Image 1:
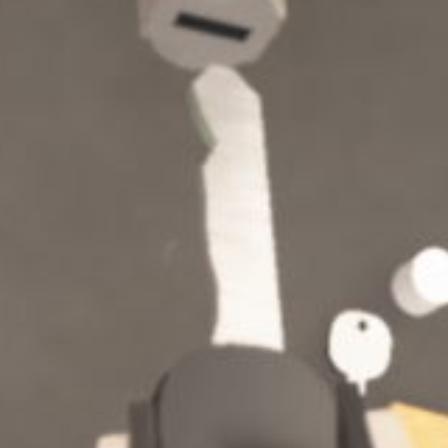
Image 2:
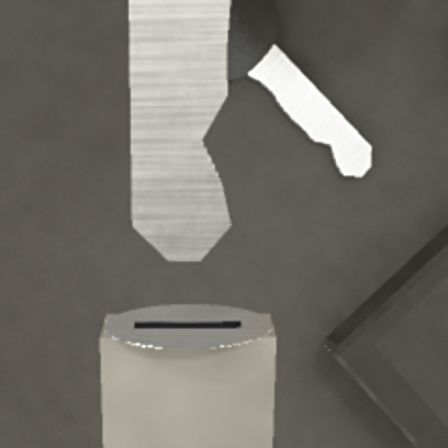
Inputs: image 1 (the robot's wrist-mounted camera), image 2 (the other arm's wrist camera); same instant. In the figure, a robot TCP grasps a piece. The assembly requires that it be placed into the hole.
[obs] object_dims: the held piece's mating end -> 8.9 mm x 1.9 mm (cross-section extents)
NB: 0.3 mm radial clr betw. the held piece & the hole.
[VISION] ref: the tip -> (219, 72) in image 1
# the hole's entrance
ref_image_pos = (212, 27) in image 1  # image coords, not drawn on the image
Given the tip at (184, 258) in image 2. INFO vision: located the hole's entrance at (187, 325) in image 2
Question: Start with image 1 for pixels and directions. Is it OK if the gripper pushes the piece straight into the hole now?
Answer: Yes. It's lined up and straight, so slide it straight in.
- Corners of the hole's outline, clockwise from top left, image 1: (179, 10), (253, 29), (244, 43), (171, 25)
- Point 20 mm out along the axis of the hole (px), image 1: (226, 182)
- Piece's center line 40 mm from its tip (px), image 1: (246, 403)
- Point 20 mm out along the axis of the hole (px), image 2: (188, 86)
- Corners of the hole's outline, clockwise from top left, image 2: (134, 322), (240, 321), (242, 328), (133, 329)
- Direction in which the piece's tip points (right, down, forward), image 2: [0.02, 0.92, 0.39]
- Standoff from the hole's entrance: 5.9 mm
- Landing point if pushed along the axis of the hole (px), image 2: (184, 325)
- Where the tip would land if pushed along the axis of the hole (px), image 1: (215, 27)
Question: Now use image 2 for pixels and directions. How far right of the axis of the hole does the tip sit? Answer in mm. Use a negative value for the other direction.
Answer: -0.3
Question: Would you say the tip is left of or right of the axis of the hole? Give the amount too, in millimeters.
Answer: Left, 0.3 mm
